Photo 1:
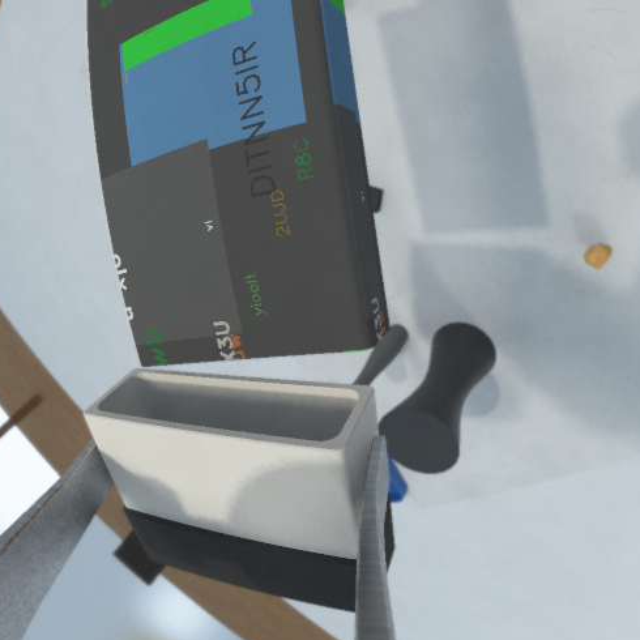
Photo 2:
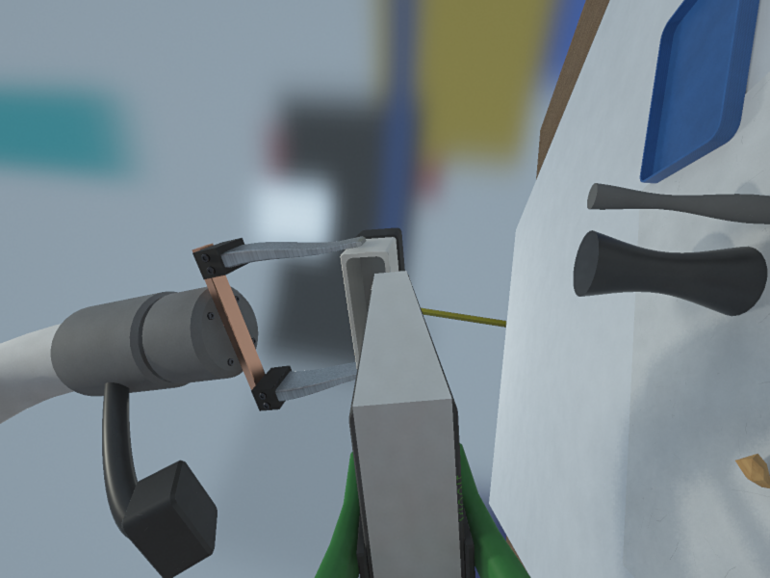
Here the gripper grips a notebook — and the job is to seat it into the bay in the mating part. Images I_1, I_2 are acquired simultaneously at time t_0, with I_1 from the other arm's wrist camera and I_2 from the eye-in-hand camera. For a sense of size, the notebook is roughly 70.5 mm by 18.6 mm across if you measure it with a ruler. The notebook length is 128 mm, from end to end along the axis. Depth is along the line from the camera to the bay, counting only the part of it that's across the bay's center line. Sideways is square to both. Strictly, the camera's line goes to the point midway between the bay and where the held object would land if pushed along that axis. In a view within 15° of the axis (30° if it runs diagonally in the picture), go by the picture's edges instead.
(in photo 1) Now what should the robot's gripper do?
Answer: Tilt the notebook's rear end 11 degrees closer to the camera, pivoting on its tip. Shift the notebook 13.5 mm left and 7.5 mm closer to the camera. Then push it straight in.
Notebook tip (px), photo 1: [254, 348]
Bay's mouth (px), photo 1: [214, 401]
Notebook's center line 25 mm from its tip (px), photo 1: [234, 253]
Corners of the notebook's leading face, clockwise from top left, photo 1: [137, 368], [176, 347], [393, 327], [372, 350]
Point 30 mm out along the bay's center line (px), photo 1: [185, 288]
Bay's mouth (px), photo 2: [372, 319]
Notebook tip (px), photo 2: [396, 336]
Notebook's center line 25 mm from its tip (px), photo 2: [397, 354]
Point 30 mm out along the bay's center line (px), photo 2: [361, 346]
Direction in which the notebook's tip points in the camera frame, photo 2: [0.00, -0.23, 0.97]
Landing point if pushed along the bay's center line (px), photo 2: [397, 329]
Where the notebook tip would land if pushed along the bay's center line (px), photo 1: [260, 375]
